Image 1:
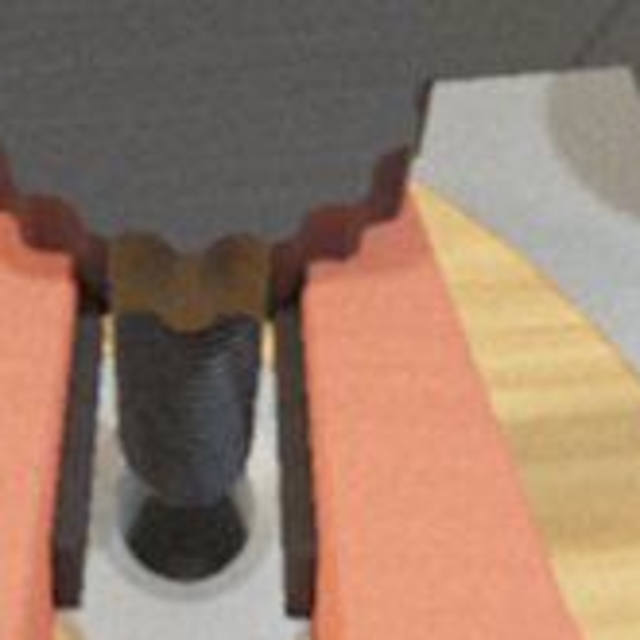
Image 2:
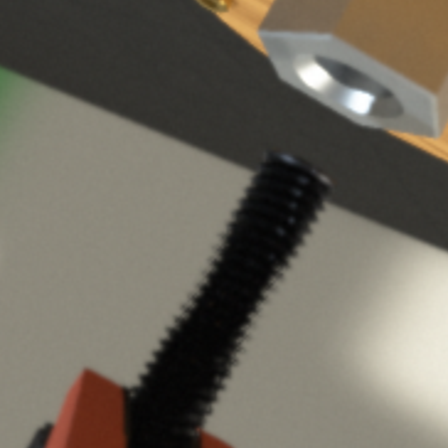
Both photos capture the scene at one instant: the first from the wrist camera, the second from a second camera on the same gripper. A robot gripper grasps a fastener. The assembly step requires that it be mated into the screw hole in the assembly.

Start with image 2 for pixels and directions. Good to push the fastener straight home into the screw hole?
Yes. It's lined up and straight, so slide it straight in.
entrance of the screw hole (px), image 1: (185, 494)
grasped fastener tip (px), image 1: (186, 433)
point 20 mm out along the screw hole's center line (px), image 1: (187, 379)
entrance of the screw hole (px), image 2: (346, 87)
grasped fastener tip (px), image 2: (301, 167)
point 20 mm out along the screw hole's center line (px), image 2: (266, 230)
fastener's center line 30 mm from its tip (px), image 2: (178, 387)
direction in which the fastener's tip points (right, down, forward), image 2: [0.50, -0.86, 0.07]
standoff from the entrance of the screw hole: 11.3 mm
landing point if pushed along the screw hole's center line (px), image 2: (346, 87)
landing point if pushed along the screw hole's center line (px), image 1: (185, 494)
